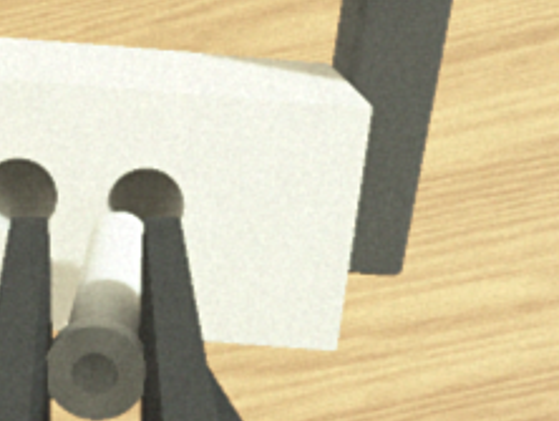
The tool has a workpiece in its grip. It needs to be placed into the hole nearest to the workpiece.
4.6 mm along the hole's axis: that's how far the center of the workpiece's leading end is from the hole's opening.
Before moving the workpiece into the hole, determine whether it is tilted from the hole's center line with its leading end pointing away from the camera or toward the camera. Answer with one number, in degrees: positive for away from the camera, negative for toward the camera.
-3

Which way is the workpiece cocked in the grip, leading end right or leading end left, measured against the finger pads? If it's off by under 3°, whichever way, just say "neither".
right

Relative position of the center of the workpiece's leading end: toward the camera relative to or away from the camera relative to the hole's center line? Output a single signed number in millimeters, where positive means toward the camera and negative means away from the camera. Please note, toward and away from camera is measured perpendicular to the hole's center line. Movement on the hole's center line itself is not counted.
-2

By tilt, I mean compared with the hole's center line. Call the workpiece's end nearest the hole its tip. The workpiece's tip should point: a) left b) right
a

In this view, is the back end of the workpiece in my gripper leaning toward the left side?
Yes
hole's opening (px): (145, 205)
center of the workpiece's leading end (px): (119, 240)
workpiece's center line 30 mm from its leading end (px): (97, 362)
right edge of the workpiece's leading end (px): (148, 240)
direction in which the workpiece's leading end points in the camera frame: [0.08, -0.38, 0.92]
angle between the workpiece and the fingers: 8°
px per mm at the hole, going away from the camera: 9.2
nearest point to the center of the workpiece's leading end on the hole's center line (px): (146, 217)
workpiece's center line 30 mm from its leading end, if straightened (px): (119, 344)
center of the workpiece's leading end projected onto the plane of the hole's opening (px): (119, 228)
